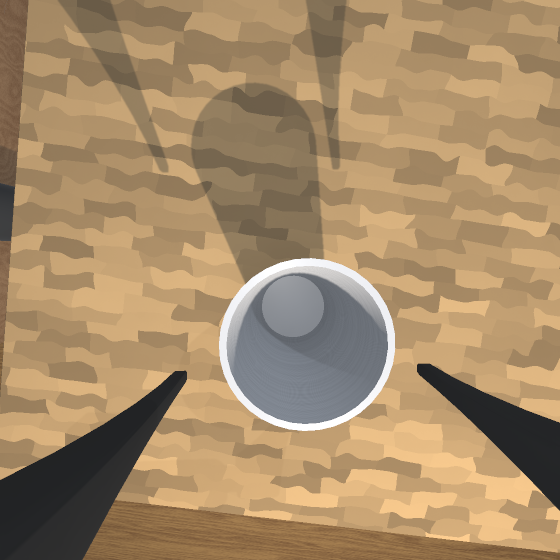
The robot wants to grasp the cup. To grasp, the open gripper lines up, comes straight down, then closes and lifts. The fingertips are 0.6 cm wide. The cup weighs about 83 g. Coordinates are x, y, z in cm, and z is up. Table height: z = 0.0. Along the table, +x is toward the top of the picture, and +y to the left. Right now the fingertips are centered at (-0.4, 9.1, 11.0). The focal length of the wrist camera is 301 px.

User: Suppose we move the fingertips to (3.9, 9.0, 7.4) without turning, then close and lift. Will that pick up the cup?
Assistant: No

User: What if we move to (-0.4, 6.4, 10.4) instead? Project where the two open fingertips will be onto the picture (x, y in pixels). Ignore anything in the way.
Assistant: (245, 369) and (465, 363)

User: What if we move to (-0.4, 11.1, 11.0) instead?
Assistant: (143, 375) and (375, 368)
